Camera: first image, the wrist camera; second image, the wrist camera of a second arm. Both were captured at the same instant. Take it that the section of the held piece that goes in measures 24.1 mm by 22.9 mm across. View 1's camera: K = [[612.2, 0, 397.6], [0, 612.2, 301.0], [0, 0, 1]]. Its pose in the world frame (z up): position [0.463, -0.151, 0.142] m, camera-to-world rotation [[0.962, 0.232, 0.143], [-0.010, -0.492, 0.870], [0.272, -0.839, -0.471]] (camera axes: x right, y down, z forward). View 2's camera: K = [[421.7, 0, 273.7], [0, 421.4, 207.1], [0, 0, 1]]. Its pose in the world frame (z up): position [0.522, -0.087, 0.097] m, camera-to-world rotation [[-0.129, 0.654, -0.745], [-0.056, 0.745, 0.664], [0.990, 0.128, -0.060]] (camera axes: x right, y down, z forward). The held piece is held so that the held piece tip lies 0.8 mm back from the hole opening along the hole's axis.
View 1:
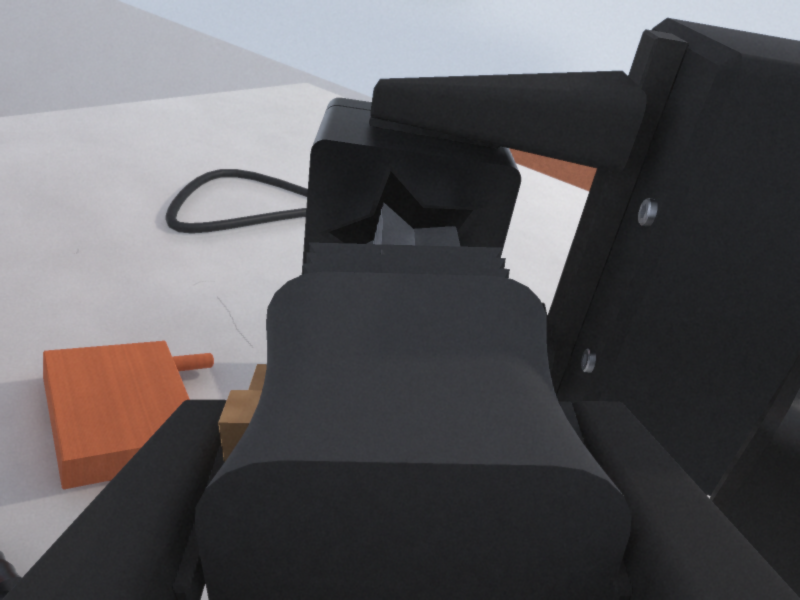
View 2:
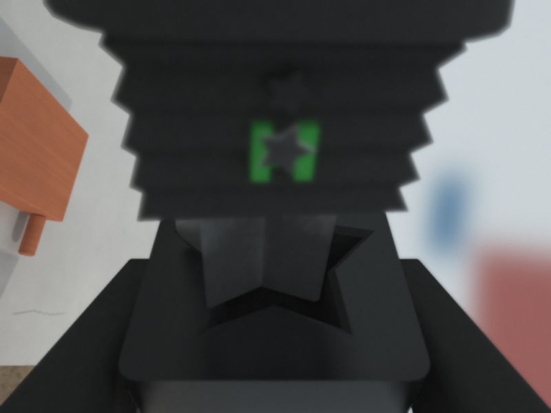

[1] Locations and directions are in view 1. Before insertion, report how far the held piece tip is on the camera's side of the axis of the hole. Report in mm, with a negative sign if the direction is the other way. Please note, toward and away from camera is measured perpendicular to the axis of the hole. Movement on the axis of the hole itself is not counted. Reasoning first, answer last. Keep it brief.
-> View 1: tip at (401, 257), hole at (404, 244)
View 2: tip at (257, 251), hole at (274, 255)
Let g be the gap along the axis, d the offset away from view 1's camera, and s the offset to the right in view 1
s ≈ -0.5 mm
In view 1 it looks 2.6 mm out along the axis: 0.46 g + 0.89 d = 2.6
In view 2 it looks 0.6 mm out along the axis: 0.67 g - 0.11 d - 0.73 s = 0.6
Solving: g = 0.8 mm, d = 2.5 mm
Answer: -2.5
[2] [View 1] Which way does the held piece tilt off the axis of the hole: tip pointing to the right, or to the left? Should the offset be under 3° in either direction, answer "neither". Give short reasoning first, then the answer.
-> Tip at (401, 257)
50 mm back along its center line: (406, 422)
If it were straight, that would be at (401, 438)
The difference has a component of 4.4 px to the right
At about 7.61 px/mm, that's 4.4 / 7.61 = 0.6 mm
Its rear end leans asin(0.6 / 50) = 1° that way, so its tip points to the left
Answer: neither
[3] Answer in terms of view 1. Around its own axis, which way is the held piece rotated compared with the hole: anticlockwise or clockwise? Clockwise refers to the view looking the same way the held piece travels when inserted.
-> anticlockwise
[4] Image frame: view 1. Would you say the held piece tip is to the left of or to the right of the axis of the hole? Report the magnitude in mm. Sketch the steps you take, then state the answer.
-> Tip at (401, 257), hole at (404, 244)
Gap along the axis ≈ 0.8 mm
Pushed straight in, it lands at (401, 255)
Its miss has a component of 2.3 px to the left
Scale that way ≈ 4.97 px/mm
Offset = 2.3 / 4.97 = 0.5 mm
Answer: 0.5 mm left
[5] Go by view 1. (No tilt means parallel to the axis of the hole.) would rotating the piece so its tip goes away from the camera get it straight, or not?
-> no
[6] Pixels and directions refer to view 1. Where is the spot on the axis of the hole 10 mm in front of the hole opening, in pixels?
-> (404, 269)
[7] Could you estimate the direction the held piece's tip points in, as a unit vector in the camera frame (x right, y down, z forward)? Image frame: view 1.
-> [-0.01, -0.49, 0.87]
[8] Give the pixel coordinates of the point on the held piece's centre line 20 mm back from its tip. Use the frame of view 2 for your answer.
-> (262, 138)
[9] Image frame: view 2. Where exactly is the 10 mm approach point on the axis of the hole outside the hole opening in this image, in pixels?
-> (274, 205)
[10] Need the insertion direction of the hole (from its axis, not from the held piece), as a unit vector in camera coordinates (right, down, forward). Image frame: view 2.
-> [0.00, 0.75, 0.66]
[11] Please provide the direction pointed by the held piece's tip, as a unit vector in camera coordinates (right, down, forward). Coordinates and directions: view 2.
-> [-0.06, 0.75, 0.66]
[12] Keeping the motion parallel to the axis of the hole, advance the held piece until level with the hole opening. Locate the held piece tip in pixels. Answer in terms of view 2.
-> (257, 254)
